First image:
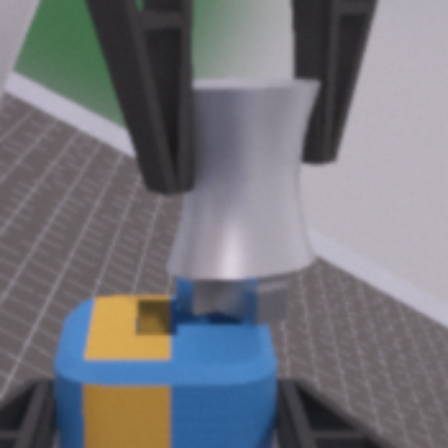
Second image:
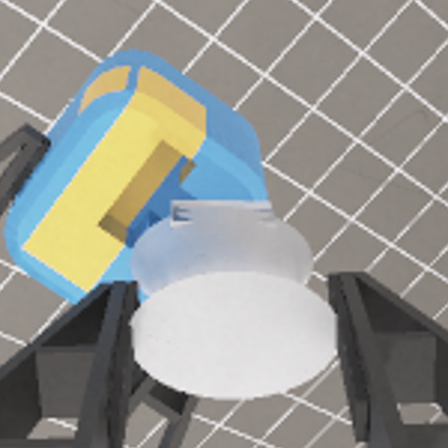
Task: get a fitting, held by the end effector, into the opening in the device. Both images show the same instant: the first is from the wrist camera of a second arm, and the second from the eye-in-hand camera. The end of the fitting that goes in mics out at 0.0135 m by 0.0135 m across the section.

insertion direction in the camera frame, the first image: [0.00, 0.94, 0.35]
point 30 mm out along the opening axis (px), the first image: x=190, y=112
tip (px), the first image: x=241, y=312
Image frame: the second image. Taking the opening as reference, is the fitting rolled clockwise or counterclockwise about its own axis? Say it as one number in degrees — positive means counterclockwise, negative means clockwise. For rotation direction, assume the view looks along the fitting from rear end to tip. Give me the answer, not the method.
-54.9
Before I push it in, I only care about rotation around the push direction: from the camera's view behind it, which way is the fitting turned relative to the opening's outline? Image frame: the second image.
Clockwise
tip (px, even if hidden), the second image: x=218, y=246
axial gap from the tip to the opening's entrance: 1 mm
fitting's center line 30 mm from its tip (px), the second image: x=233, y=326
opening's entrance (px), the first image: x=189, y=316
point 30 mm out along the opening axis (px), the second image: x=170, y=301
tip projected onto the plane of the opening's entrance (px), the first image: x=241, y=316
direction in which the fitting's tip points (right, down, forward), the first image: [0.00, 0.96, 0.29]
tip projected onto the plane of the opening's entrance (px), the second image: x=218, y=244
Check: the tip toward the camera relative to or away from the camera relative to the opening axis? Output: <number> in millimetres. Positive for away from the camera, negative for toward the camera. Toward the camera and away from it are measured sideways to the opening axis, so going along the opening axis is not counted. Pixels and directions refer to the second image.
4
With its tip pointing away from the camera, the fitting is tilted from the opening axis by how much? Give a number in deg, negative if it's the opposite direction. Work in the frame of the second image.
2.8
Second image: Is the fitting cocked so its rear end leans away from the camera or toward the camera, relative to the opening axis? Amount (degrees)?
toward, 2.8°
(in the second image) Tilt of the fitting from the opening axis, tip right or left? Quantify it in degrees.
left, 2.1°
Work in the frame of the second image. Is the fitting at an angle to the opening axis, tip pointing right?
no
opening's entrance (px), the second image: x=174, y=214
